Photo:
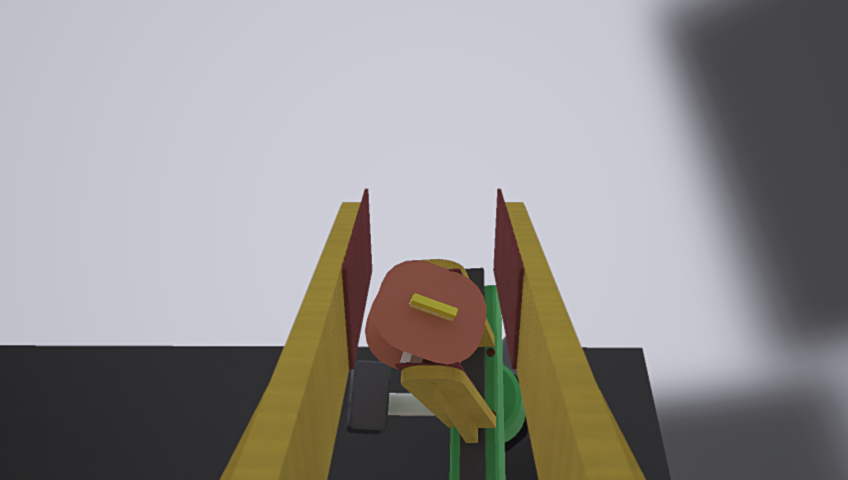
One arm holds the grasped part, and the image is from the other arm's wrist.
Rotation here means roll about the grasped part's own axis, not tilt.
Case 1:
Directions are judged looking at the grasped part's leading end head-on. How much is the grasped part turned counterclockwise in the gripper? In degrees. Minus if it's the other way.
-14
